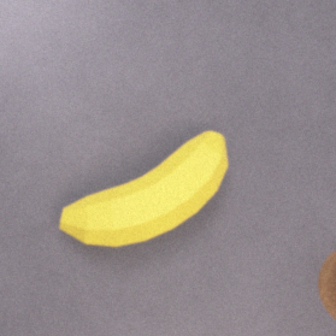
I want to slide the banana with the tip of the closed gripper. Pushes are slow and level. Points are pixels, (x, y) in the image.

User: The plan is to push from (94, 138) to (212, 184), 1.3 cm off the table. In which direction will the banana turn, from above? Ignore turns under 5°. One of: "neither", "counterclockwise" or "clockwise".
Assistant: clockwise

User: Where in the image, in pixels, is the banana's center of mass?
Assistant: (153, 196)

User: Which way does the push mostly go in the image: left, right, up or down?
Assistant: right
